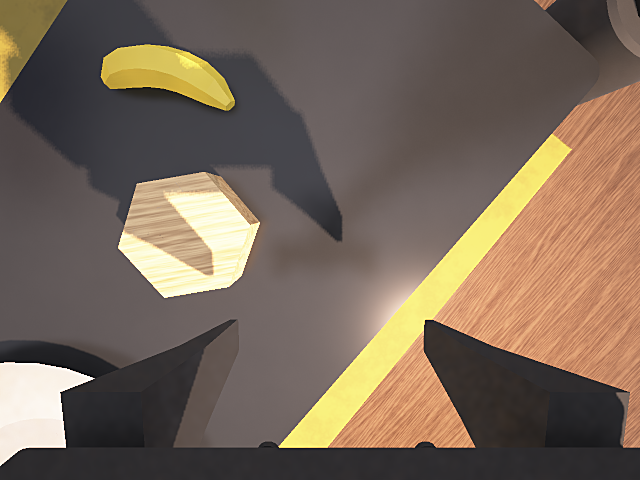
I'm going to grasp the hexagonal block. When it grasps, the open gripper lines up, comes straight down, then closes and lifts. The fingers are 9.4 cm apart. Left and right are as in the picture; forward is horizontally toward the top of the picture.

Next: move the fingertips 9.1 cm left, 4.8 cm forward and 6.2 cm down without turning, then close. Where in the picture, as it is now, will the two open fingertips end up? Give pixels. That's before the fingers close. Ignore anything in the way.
(131, 230) and (265, 230)

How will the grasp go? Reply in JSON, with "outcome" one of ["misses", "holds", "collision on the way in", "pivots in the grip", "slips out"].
{"outcome": "holds"}

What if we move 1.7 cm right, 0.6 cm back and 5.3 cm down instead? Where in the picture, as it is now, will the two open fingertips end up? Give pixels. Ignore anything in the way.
(285, 309) and (421, 309)

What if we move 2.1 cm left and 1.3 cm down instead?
(206, 324) and (376, 324)
